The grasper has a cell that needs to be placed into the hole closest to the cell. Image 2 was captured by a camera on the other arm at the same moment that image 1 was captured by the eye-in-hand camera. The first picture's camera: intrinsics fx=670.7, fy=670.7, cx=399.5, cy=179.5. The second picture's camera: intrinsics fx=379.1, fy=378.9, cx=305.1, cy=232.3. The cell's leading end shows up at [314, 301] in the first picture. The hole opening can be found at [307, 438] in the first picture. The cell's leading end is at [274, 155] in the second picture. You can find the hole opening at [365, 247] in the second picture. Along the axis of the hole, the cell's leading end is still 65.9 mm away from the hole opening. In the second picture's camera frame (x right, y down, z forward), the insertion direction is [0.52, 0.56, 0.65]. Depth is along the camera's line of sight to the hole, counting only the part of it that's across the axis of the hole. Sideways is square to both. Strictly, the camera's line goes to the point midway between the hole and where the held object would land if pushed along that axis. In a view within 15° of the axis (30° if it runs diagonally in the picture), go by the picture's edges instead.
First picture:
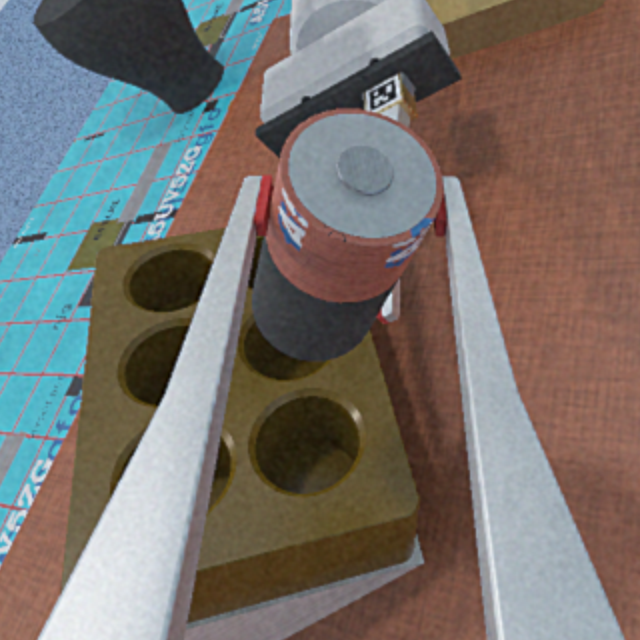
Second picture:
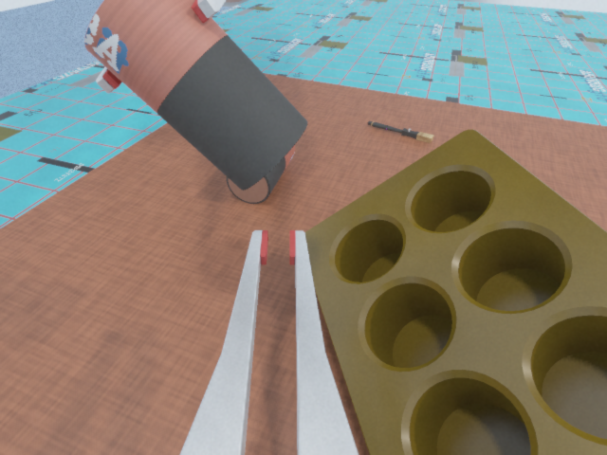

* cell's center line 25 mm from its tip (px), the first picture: [331, 258]
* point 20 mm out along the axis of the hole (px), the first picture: [303, 404]
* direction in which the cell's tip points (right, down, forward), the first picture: [-0.26, 0.56, 0.78]
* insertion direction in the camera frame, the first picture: [-0.03, 0.77, 0.63]
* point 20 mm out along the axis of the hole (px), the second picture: [346, 222]
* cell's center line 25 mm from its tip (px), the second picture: [219, 101]
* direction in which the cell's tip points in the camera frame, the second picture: [0.69, 0.64, 0.35]
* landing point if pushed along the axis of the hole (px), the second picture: [355, 254]
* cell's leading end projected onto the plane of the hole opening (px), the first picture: [324, 432]

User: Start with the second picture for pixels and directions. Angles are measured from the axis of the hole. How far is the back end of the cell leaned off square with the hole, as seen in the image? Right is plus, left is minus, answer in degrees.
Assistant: -6°

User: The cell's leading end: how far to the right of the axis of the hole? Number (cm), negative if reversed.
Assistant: -0.58

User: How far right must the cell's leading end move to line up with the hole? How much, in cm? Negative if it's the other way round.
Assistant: 0.58

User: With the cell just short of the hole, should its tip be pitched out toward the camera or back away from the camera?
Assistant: Back away from the camera

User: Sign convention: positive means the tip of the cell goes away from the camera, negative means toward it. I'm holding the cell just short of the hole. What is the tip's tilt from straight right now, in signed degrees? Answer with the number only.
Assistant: -19
